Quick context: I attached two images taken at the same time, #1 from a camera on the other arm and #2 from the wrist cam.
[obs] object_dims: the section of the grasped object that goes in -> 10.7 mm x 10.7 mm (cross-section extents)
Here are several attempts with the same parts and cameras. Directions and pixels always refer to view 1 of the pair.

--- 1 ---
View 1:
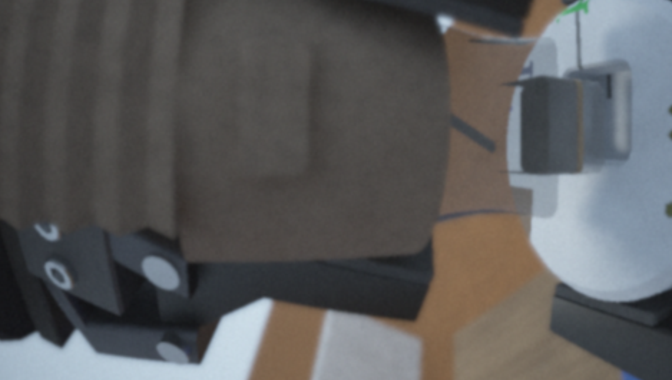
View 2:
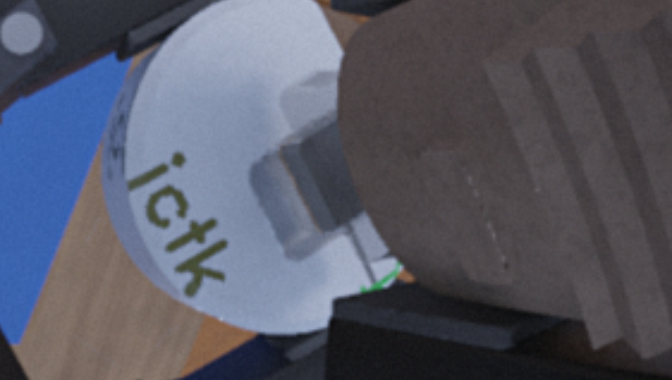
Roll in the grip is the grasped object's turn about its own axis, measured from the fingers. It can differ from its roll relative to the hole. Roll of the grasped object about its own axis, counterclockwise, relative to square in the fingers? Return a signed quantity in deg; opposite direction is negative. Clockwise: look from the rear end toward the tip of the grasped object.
29

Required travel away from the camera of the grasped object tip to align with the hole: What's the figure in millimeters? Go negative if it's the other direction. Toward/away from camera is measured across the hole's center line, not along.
-1.1

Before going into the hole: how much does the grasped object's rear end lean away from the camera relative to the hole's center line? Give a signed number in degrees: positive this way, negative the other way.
0

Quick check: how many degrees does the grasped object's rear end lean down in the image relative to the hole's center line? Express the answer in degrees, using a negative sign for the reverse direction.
0

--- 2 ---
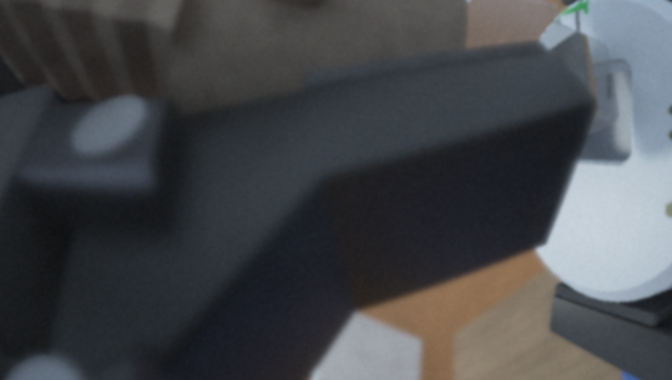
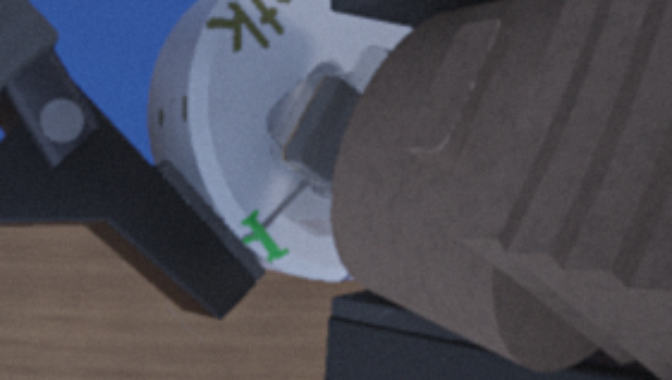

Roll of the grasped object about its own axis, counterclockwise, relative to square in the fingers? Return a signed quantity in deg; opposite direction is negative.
-31

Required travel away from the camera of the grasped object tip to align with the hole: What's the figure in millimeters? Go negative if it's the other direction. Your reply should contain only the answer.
-0.3

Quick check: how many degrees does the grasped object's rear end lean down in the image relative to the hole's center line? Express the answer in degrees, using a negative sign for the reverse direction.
-9

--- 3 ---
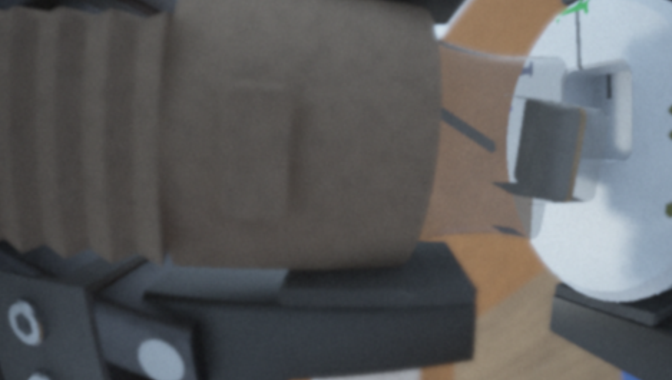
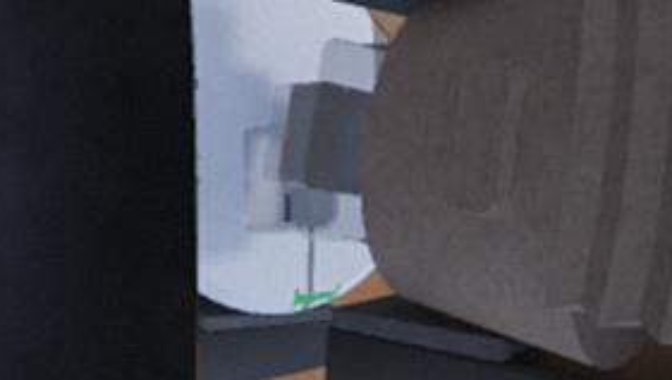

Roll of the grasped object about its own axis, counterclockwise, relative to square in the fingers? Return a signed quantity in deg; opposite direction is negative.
-9

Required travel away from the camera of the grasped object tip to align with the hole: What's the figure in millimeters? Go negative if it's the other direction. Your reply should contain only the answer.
-0.2

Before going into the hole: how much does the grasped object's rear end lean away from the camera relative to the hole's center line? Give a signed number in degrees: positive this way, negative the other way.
2

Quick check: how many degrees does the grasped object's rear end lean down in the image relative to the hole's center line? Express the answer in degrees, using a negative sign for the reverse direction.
-2
